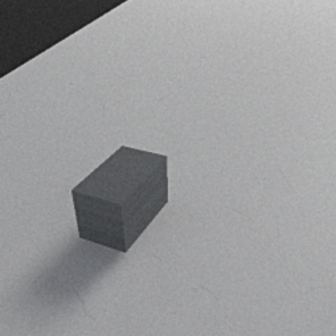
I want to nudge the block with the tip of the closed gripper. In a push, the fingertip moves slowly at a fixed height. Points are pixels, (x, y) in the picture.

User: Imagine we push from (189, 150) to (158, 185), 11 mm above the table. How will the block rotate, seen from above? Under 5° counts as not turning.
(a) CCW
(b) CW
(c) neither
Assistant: b
